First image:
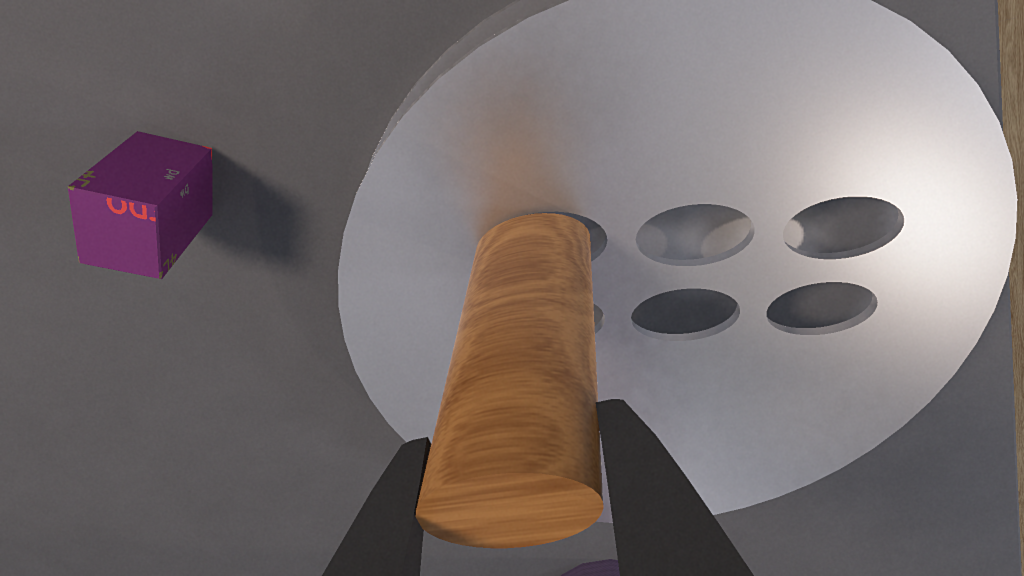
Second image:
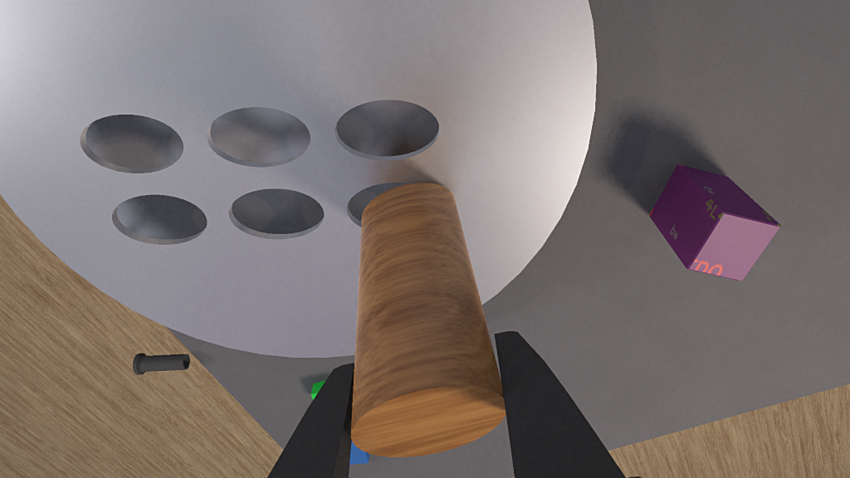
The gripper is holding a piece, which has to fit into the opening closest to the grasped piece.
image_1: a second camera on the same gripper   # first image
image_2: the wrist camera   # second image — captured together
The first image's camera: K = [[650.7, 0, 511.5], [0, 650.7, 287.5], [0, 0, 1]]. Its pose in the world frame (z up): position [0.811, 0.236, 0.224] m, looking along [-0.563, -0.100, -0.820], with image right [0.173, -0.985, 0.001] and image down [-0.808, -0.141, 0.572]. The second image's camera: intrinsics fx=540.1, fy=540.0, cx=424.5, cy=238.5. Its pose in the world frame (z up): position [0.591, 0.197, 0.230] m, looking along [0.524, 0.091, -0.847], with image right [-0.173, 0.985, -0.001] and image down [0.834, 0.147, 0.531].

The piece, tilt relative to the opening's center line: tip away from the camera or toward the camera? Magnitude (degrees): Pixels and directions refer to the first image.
Away, 1°
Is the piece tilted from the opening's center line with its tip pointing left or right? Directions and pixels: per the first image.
Right
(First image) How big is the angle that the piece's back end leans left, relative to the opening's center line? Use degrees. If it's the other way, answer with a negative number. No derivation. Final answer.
+4
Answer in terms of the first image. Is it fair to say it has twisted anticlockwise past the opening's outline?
Yes
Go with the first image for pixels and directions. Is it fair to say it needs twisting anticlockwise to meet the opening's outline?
No
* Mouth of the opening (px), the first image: (548, 243)
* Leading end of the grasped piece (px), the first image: (532, 245)
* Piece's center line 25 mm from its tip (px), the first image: (528, 287)
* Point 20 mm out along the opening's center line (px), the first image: (551, 275)
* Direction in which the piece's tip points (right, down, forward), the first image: [0.07, -0.57, 0.82]
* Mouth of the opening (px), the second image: (394, 208)
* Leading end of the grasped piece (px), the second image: (408, 210)
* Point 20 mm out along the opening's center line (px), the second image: (392, 234)
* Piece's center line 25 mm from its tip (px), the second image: (411, 243)
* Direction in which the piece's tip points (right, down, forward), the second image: [-0.07, -0.53, 0.84]
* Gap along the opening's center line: 1.6 mm
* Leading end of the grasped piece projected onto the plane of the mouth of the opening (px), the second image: (408, 208)
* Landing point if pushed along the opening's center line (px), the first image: (532, 243)
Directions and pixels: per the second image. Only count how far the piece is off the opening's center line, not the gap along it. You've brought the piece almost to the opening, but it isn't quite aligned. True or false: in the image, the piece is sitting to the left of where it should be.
False
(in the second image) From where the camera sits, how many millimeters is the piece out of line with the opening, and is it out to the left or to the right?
5.6 mm, to the right
